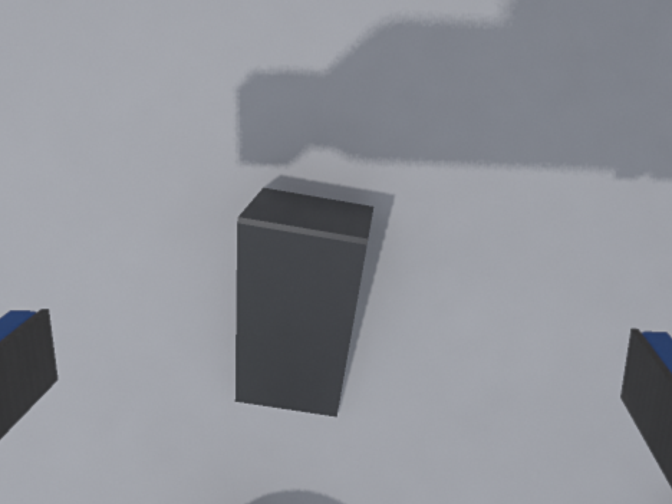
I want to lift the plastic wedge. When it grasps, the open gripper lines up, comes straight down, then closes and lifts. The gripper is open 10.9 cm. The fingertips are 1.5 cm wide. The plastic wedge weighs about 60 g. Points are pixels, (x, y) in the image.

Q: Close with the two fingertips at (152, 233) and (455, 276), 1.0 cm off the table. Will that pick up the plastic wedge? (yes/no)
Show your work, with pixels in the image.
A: Way in: clear.
The fingers overlap it by 1.9 cm from their tips.
Width at the pads: 4.0 cm
Once gripped, the pads press on it head-on.
Weight: about 60 g
Center of mass: (301, 290), 1.3 cm horizontally from the middle of where it's gripped
The pads can hold that.
Answer: yes
